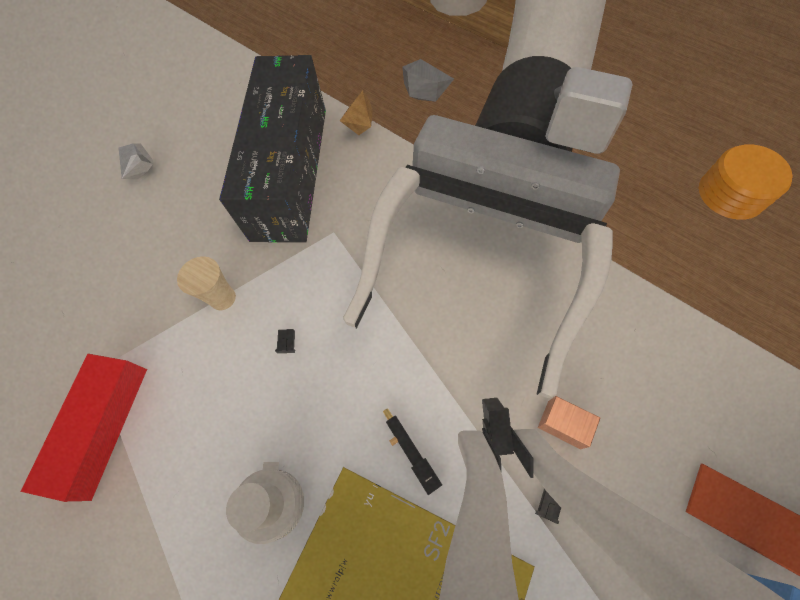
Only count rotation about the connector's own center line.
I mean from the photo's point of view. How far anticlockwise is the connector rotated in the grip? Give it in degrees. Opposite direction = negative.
+5
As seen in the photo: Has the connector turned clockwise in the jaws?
No
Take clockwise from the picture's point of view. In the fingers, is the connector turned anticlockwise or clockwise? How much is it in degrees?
Anticlockwise, 5 degrees
